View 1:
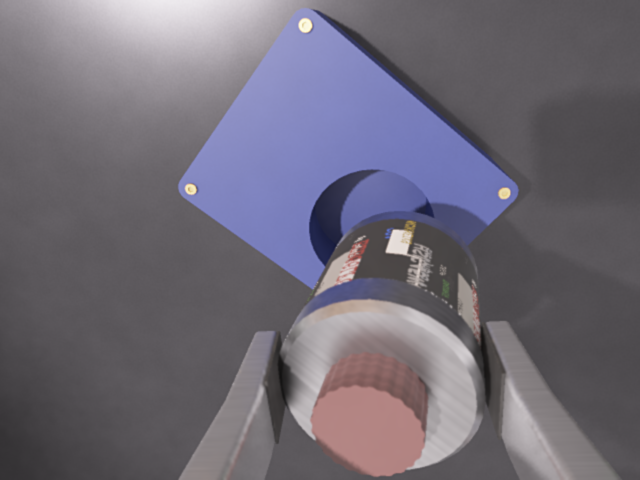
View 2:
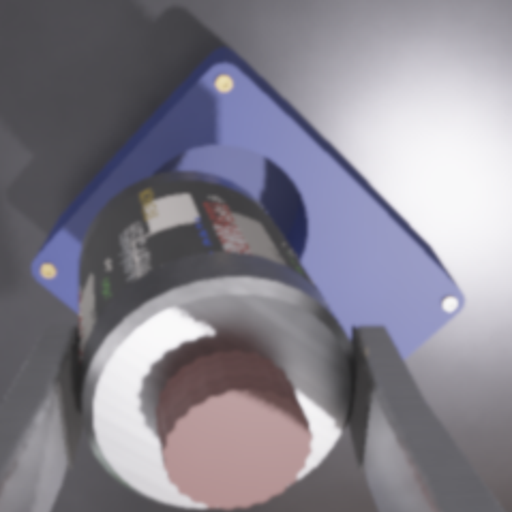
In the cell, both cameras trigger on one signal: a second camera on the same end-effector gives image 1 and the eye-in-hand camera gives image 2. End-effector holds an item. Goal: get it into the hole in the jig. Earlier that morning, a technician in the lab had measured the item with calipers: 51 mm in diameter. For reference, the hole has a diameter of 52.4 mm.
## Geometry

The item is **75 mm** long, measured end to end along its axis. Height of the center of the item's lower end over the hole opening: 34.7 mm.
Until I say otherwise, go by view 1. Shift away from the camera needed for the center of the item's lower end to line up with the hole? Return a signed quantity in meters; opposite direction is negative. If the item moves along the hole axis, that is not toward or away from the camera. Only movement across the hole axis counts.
-0.0044
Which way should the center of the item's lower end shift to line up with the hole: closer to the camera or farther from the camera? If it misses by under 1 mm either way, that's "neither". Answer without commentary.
closer
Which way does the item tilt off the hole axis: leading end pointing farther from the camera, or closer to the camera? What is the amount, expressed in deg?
2 degrees farther
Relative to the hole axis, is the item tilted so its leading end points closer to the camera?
no
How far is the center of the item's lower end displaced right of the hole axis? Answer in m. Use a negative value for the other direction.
+0.0097
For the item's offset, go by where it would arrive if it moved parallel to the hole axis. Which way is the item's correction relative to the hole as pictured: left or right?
Left
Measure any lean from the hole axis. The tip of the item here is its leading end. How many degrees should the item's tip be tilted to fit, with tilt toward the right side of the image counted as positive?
-10°
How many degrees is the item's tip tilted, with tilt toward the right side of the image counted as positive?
10°
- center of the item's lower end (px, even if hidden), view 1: [402, 276]
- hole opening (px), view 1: [371, 230]
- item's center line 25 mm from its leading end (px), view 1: [393, 313]
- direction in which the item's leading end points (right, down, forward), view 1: [0.25, -0.39, 0.88]
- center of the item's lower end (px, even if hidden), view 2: [180, 265]
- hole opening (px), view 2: [220, 230]
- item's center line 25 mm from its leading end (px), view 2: [194, 311]
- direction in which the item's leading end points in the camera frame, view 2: [-0.18, -0.45, 0.87]
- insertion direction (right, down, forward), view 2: [0.00, -0.44, 0.90]
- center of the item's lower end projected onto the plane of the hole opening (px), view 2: [186, 218]
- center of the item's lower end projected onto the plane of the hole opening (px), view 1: [395, 237]
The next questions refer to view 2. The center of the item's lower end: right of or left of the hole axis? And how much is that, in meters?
0.0102 m left
